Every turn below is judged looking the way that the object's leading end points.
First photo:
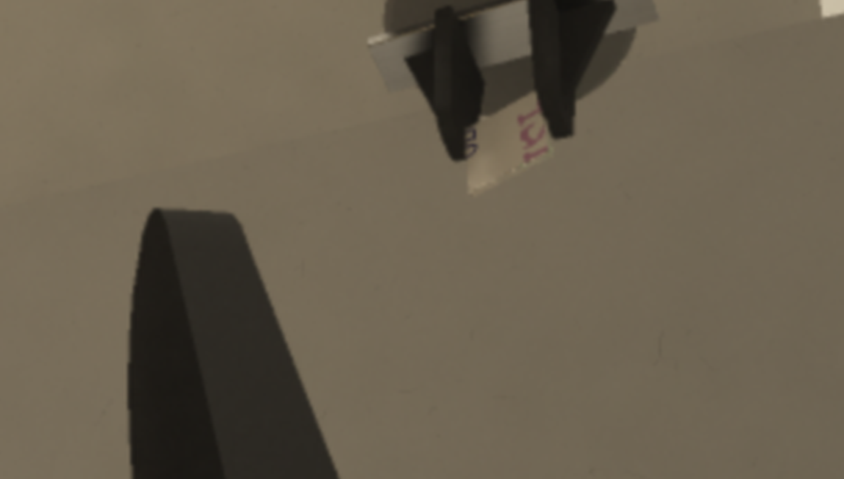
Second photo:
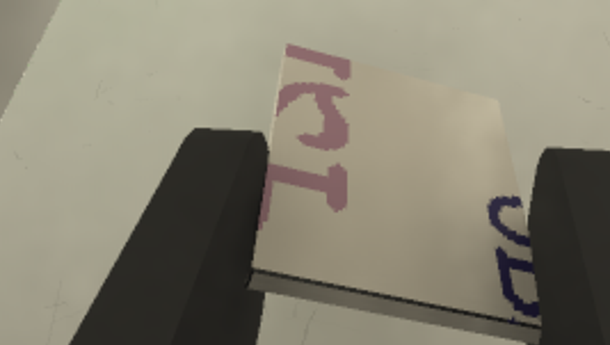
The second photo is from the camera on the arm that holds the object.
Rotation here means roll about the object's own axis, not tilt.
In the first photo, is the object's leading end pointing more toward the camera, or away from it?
Toward

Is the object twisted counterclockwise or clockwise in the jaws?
Clockwise
